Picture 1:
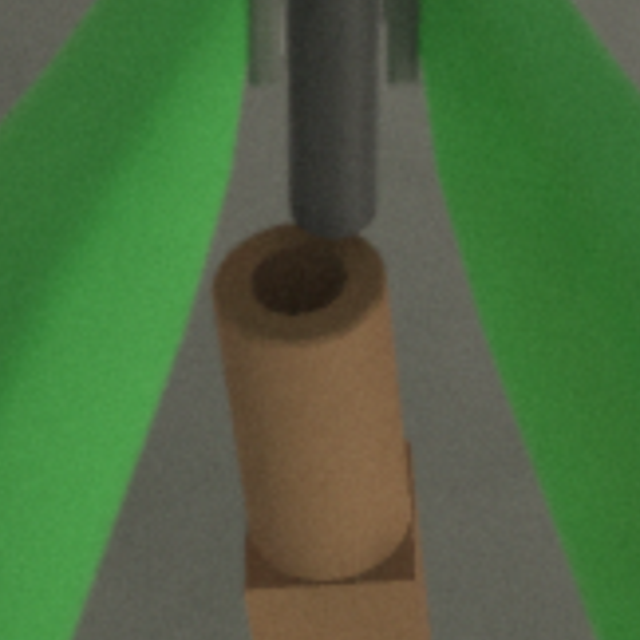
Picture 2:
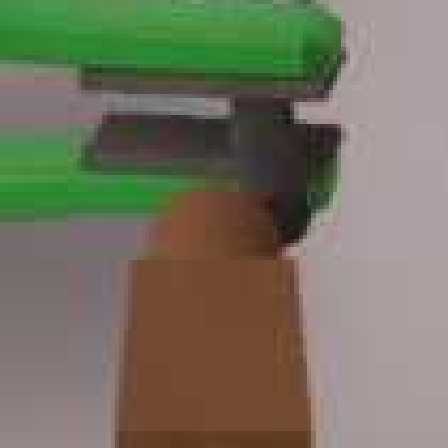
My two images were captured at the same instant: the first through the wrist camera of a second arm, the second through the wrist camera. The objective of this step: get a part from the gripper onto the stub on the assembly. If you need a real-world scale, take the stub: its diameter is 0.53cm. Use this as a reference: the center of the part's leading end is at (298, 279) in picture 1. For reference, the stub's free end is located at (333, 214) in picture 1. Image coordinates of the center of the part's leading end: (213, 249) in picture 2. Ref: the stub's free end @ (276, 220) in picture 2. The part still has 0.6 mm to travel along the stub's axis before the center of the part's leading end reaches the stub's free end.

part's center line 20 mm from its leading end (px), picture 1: (328, 508)
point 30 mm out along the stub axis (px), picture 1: (333, 537)
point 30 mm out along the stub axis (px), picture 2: (297, 383)
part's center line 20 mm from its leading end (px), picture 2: (213, 331)
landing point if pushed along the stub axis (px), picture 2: (213, 246)
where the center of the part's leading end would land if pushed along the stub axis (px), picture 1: (298, 272)
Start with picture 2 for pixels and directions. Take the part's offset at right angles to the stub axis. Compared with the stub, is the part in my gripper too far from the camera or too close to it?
It's too far from the camera.
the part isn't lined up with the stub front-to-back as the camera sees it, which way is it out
back, away from the camera
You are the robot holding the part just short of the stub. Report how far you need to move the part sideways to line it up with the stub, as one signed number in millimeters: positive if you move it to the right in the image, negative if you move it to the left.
+4.9 mm
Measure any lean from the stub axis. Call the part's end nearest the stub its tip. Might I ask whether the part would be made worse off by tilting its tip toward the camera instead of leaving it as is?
No
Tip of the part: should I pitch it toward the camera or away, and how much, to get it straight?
Toward, 5°
